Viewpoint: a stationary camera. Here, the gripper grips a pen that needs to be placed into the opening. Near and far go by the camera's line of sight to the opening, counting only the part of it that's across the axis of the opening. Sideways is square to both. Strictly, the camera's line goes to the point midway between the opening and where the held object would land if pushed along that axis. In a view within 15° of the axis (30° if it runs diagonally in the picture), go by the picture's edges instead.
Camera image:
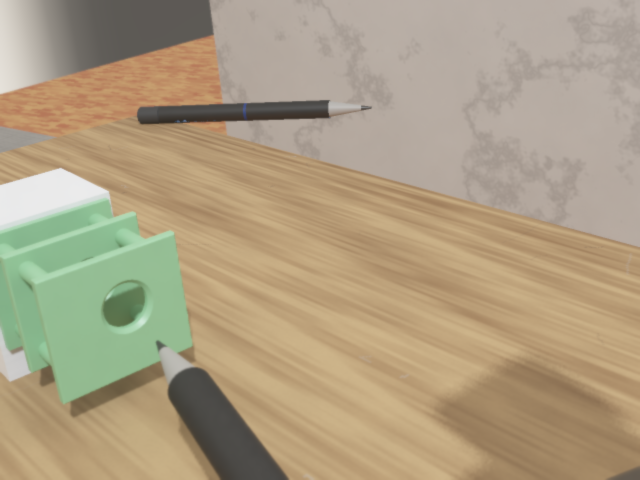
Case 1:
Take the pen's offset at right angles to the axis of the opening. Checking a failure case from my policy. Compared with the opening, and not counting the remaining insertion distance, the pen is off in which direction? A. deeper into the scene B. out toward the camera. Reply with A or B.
A
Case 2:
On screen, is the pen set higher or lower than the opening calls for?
lower
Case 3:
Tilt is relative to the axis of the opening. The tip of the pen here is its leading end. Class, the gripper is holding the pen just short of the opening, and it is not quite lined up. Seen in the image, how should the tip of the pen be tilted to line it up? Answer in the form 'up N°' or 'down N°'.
down 10°
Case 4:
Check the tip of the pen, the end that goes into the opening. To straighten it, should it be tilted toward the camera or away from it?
Toward the camera
